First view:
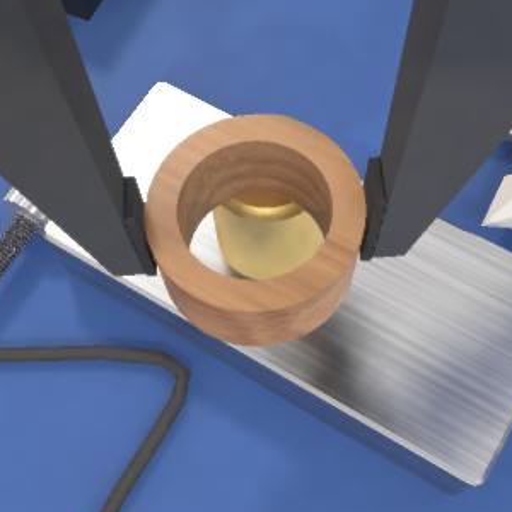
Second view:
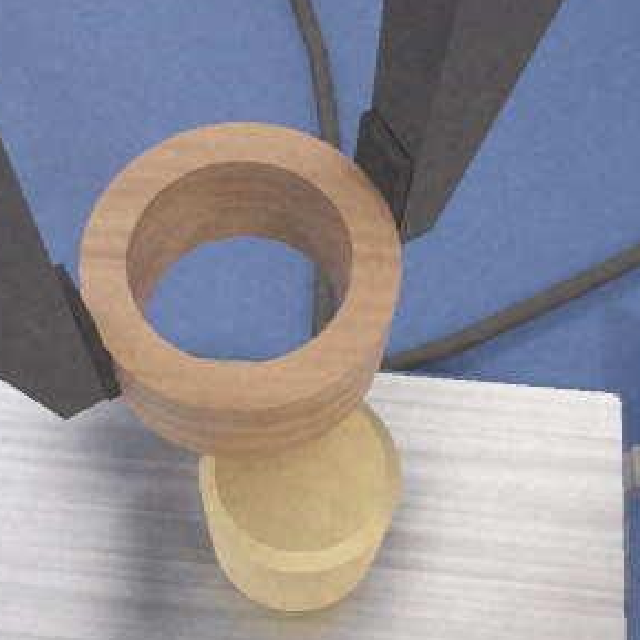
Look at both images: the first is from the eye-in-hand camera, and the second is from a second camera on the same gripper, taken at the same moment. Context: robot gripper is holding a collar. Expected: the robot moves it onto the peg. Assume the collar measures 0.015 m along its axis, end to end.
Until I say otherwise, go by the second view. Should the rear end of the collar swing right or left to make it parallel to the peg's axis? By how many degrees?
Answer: 0°
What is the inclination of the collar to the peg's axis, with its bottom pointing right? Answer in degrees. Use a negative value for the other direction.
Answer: 0
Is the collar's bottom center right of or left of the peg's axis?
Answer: Left
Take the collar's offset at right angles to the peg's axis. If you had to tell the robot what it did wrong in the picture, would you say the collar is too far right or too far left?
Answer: I'd say it's too far left.
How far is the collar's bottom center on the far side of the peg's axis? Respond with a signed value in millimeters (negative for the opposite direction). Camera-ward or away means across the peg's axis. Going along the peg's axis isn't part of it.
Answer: 16
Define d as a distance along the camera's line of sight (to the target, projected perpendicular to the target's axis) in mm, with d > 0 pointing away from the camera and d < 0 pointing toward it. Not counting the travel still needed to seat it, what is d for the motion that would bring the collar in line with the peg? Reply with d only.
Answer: -16
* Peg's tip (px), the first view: [267, 160]
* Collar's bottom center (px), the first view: [257, 254]
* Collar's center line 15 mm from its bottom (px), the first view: [254, 208]
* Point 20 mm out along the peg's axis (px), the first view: [264, 84]
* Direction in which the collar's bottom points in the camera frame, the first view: [0.05, 0.35, 0.94]
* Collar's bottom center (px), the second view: [243, 324]
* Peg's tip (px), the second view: [299, 467]
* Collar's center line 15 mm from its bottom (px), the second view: [239, 260]
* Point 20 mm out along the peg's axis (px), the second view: [305, 401]
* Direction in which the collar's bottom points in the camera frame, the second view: [0.05, 0.35, 0.94]
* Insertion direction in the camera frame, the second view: [0.05, 0.35, 0.94]
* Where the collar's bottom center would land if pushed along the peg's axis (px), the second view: [243, 325]
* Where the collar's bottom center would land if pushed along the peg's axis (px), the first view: [257, 254]
